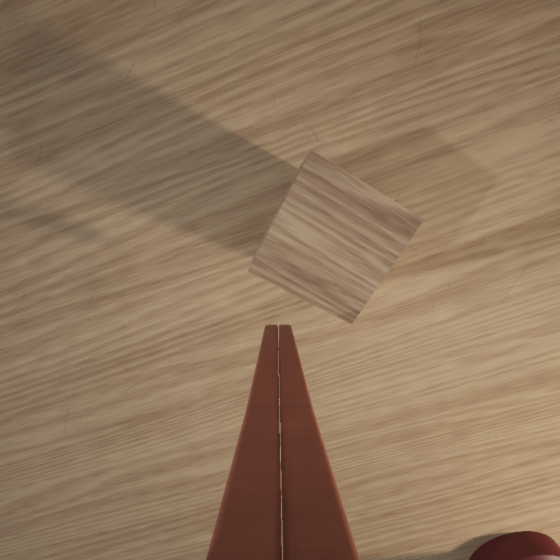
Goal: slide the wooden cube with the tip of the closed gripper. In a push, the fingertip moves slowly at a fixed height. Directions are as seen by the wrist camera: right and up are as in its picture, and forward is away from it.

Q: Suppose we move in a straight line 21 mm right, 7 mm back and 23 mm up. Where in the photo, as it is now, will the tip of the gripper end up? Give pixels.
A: (322, 282)

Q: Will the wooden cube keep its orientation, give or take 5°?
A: No.

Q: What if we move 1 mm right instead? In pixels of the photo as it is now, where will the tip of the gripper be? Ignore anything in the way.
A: (280, 329)

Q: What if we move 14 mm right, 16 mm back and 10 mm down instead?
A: (311, 360)

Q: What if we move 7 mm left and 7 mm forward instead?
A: (264, 325)

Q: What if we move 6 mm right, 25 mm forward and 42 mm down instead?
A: (288, 390)

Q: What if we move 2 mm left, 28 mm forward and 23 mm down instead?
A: (275, 357)

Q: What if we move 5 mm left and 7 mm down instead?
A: (268, 343)

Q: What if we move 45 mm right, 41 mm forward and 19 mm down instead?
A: (346, 344)
